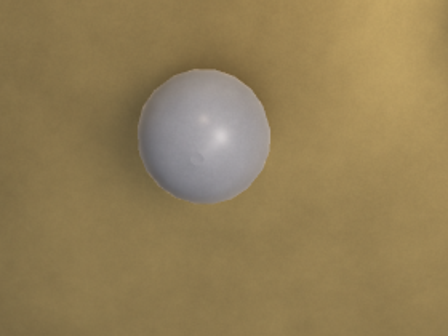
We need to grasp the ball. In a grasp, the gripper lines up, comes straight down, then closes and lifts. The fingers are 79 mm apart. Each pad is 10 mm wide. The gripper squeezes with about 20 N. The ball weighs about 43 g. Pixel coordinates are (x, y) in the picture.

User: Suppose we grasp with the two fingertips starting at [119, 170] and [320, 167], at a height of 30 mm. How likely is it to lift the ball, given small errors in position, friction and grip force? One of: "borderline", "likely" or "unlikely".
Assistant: likely
